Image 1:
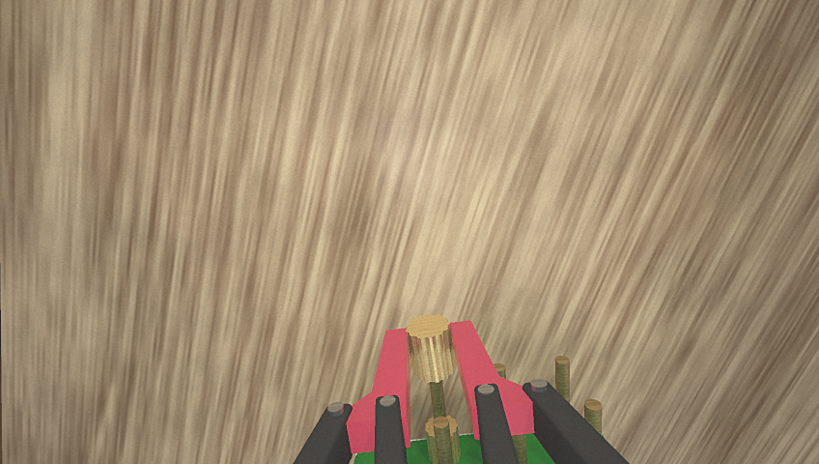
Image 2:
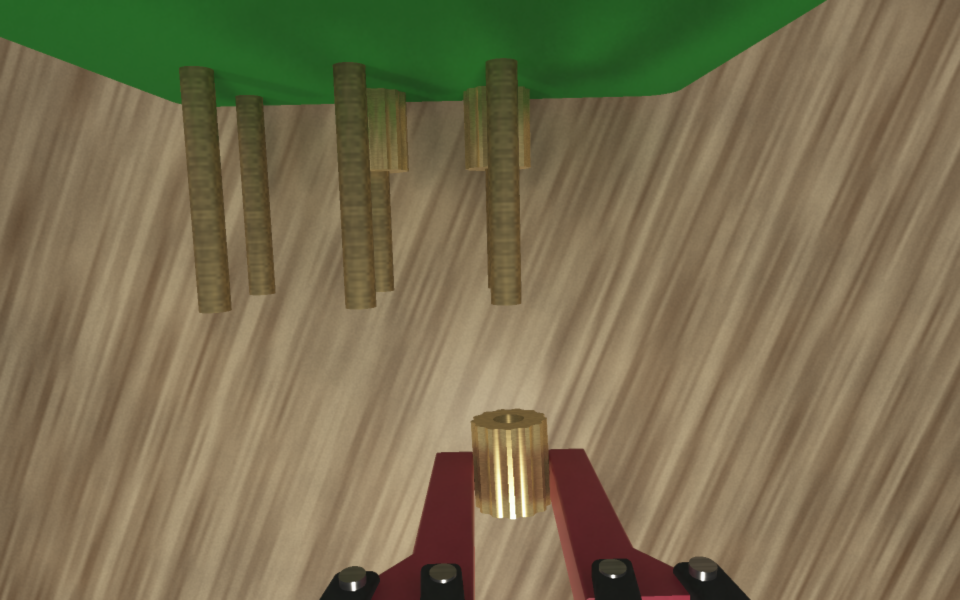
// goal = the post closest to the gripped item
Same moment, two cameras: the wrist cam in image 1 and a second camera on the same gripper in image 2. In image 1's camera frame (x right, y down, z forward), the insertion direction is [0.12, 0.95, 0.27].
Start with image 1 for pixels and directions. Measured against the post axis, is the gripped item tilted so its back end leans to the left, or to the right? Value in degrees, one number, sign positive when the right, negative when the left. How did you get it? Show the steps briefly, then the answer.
Leading end at (434, 368)
20 mm back along its center line: (427, 327)
If it were straight, that would be at (429, 326)
The difference has a component of 1.5 px to the left
At about 2.41 px/mm, that's 1.5 / 2.41 = 0.6 mm
Its back end leans asin(0.6 / 20) = 2° that way, so its leading end points to the right
So: -2

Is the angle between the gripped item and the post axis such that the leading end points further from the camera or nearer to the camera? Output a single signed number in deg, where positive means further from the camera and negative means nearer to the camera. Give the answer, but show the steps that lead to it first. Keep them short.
If it were straight, the gripped item would be seen about 55° from end-on
It's seen about 53° from end-on
Its back end leans 55 - 53 = 2° nearer to the camera, so its leading end points further from the camera
So: 2
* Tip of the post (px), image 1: (440, 422)
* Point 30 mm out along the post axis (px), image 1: (433, 364)
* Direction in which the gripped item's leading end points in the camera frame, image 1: [0.15, 0.94, 0.31]
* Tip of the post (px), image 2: (506, 303)
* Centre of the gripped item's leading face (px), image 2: (508, 418)
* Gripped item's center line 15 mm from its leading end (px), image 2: (511, 478)
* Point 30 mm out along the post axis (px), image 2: (508, 426)
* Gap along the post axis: 28.2 mm
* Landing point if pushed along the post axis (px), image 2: (506, 303)
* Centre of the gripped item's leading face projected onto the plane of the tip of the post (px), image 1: (440, 422)

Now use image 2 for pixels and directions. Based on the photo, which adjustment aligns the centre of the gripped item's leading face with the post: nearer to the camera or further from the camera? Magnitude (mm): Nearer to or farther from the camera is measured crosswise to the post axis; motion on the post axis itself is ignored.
0.0 mm
